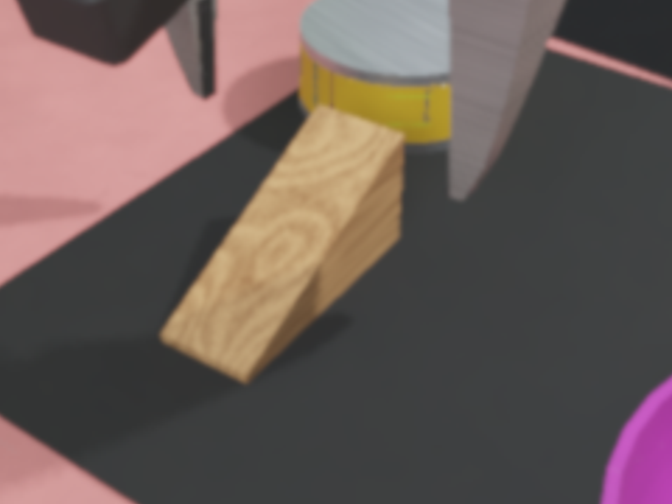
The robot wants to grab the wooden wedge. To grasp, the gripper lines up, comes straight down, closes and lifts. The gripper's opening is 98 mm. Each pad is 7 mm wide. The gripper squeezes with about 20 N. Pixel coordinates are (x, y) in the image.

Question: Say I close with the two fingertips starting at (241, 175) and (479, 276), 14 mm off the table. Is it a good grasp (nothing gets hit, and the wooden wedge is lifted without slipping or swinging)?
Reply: Yes
